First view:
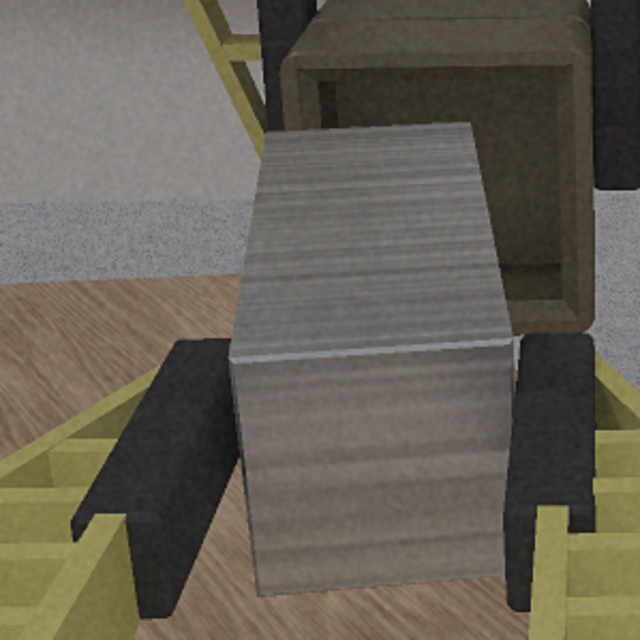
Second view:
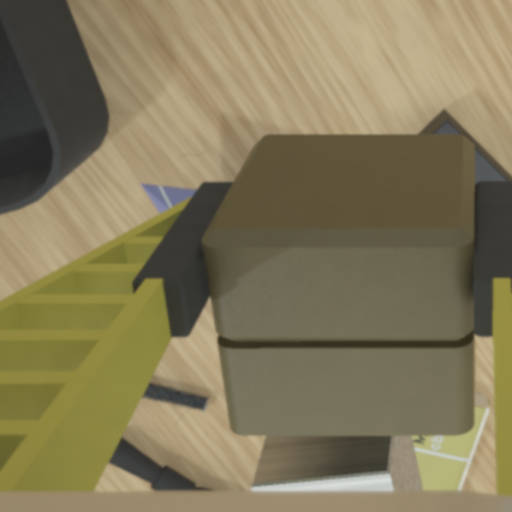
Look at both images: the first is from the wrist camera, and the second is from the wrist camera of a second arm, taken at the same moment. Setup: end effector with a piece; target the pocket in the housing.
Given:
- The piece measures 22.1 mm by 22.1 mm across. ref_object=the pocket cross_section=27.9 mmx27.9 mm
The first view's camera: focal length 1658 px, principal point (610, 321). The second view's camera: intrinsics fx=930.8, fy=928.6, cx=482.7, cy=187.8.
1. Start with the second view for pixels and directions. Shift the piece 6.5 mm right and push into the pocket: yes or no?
No. Swing the piece's rear end 7 degrees left, pivoting on its leading end. Then make that move, and slide it straight in.

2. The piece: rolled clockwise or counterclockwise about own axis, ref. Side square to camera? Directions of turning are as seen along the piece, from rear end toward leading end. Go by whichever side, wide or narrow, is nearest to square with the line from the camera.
counterclockwise
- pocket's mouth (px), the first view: (442, 198)
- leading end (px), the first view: (375, 220)
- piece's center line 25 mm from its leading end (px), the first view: (378, 311)
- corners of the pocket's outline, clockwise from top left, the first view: (314, 85), (556, 81), (562, 305), (333, 309)
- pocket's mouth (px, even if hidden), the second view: (364, 362)
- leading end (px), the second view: (329, 429)
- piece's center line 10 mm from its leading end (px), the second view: (341, 473)
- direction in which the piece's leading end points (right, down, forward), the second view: [-0.12, -0.88, -0.47]
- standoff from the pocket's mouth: 12.4 mm
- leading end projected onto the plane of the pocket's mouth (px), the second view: (324, 369)
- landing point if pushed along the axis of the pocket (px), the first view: (388, 186)
